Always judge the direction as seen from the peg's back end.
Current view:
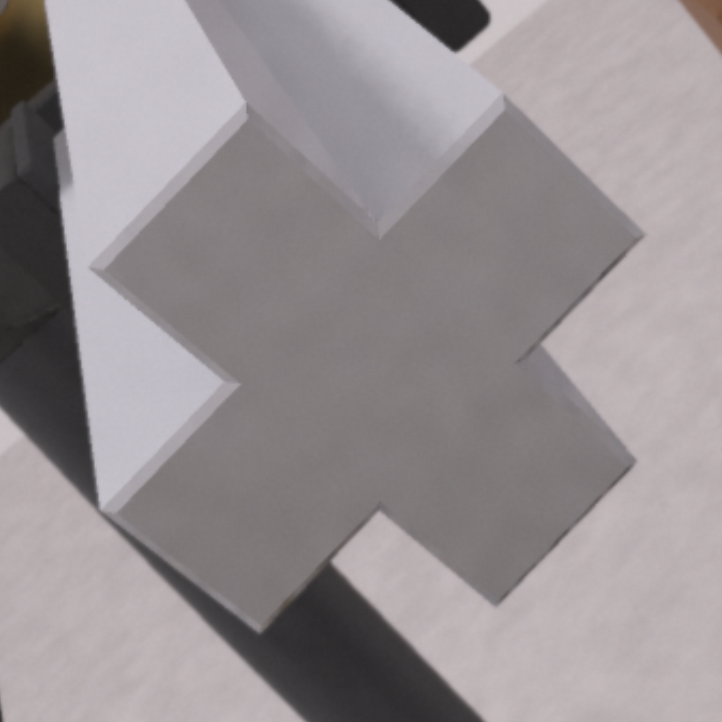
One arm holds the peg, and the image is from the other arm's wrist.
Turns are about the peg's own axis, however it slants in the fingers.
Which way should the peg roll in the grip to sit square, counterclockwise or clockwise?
counterclockwise
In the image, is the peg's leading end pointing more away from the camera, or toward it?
toward
